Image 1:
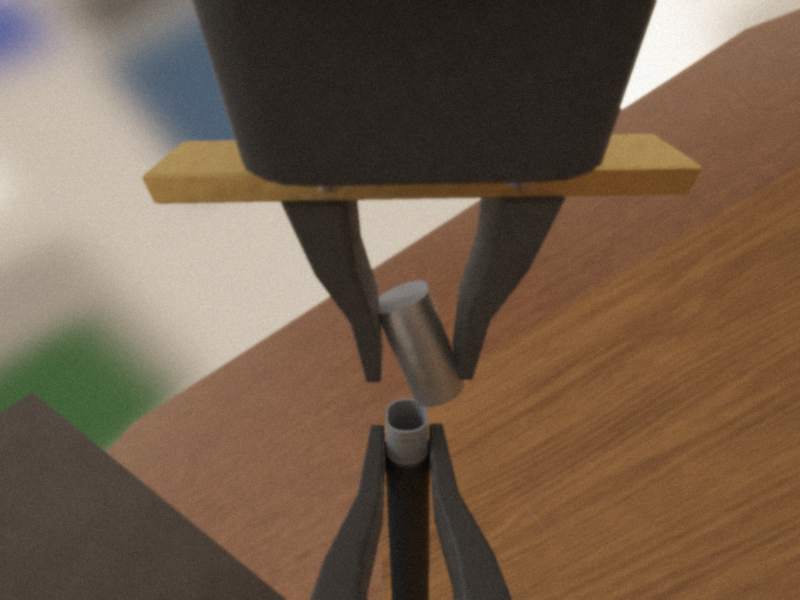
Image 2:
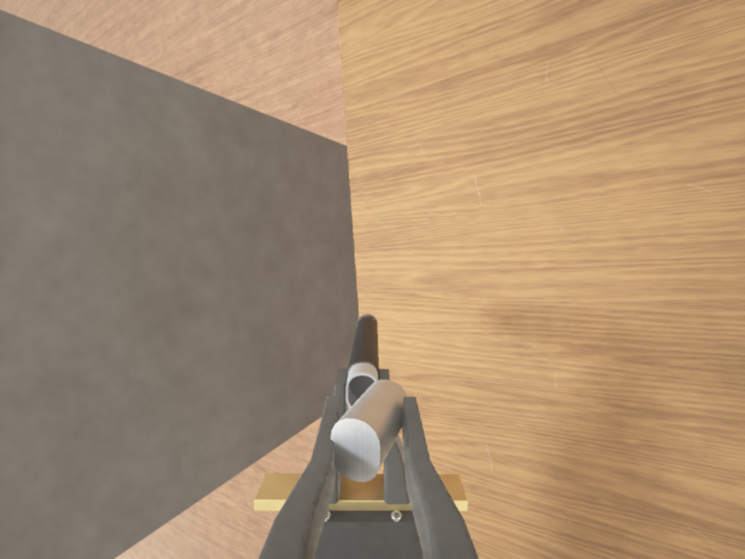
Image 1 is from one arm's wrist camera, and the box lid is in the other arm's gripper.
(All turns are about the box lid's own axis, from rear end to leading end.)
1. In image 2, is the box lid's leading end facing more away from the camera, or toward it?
away
